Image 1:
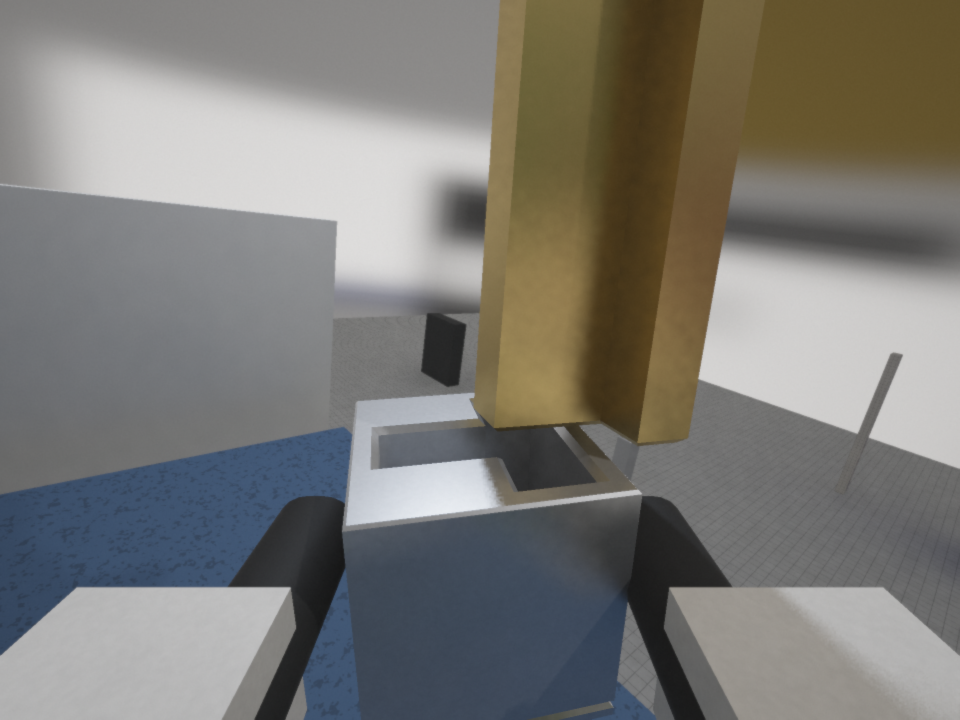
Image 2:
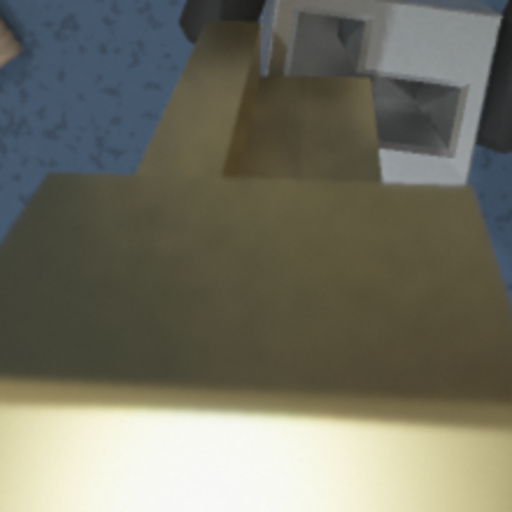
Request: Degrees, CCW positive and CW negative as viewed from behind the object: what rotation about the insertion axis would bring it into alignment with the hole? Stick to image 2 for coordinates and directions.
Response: -8°
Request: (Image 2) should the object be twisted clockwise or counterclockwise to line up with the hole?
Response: clockwise
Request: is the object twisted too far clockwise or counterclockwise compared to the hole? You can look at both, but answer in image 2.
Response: counterclockwise
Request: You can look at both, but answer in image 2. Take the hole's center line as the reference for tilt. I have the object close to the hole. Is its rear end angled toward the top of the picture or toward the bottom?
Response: Bottom
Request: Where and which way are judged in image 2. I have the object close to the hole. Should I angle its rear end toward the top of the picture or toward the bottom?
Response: Top
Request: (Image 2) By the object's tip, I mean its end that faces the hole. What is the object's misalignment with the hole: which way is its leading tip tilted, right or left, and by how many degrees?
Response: Right, 5 degrees
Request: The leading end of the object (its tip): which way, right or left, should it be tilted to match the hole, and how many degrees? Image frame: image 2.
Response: Left, 5°
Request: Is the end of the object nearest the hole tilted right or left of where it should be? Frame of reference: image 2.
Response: right
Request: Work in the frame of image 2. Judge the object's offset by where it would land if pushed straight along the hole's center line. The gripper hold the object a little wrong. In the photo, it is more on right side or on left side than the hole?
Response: Left side
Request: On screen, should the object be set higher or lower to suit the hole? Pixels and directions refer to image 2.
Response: lower
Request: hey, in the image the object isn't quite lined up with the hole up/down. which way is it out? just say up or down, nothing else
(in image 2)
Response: up
